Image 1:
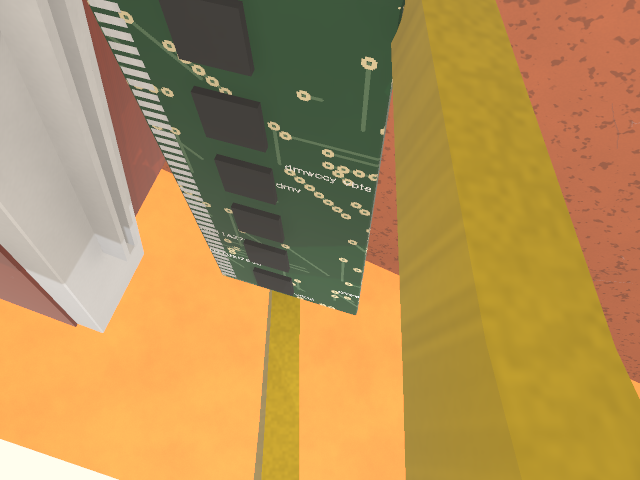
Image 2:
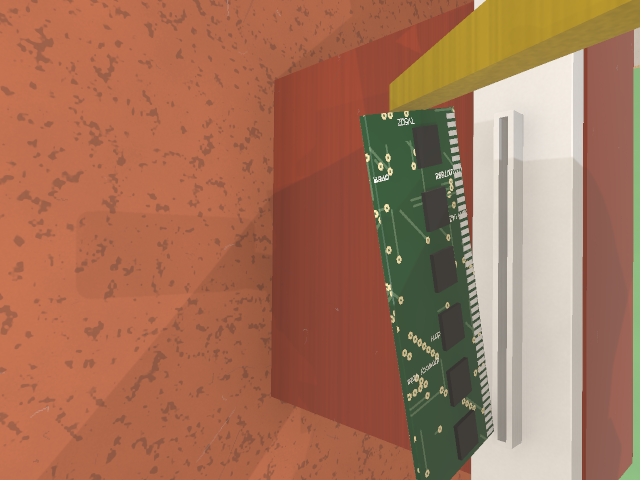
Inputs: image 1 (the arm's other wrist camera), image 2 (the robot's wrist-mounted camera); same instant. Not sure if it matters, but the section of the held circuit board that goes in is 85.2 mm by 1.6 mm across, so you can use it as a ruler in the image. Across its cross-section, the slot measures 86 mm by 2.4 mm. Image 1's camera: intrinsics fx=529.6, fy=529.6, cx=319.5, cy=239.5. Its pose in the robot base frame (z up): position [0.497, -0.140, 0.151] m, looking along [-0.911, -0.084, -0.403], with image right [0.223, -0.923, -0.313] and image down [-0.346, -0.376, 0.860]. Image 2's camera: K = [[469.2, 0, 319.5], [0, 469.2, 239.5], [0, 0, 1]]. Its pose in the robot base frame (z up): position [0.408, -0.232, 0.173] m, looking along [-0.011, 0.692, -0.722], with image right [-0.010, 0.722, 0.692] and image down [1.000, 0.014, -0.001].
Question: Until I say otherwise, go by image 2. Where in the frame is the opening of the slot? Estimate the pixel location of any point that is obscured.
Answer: (502, 278)
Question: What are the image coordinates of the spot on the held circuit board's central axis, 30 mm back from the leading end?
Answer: (403, 319)
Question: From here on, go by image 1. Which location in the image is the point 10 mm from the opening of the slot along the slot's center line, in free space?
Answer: (164, 186)
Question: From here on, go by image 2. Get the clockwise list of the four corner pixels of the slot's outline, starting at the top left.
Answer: (499, 122), (507, 120), (506, 437), (497, 435)
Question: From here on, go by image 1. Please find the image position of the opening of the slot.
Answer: (105, 162)
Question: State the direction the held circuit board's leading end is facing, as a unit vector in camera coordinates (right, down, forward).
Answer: [-0.95, -0.27, 0.15]
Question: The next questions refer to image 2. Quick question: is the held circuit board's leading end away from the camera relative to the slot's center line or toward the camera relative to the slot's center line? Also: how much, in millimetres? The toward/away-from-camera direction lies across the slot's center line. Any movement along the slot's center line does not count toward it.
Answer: away, 2.7 mm
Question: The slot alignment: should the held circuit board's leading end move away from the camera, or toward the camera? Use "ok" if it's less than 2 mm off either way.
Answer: toward
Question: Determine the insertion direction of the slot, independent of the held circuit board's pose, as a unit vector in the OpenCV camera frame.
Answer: [0.72, 0.01, 0.69]
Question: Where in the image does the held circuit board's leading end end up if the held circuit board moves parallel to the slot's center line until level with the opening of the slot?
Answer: (492, 276)
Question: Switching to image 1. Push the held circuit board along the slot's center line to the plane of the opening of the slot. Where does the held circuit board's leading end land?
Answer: (114, 150)
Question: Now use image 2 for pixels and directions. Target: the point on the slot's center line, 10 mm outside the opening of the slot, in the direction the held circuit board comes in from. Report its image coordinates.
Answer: (484, 280)
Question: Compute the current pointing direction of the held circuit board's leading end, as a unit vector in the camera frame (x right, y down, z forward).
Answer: [0.71, -0.24, 0.67]
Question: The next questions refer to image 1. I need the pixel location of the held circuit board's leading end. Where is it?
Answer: (176, 175)
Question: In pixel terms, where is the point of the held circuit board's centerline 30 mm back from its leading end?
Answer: (350, 224)
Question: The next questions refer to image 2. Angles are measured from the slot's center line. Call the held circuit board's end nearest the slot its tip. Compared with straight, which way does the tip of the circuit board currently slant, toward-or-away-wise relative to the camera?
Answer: Toward the camera
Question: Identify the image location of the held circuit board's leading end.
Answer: (472, 278)
